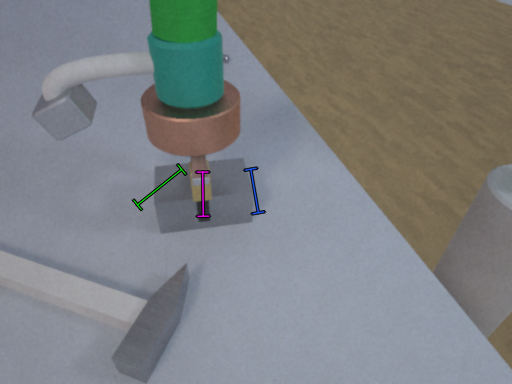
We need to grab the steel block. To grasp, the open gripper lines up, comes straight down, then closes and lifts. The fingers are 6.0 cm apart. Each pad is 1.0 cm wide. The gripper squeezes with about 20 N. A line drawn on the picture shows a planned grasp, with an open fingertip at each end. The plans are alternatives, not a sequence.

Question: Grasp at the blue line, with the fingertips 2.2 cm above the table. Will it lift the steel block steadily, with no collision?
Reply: No.

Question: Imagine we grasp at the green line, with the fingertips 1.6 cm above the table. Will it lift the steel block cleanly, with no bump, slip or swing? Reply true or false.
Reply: false
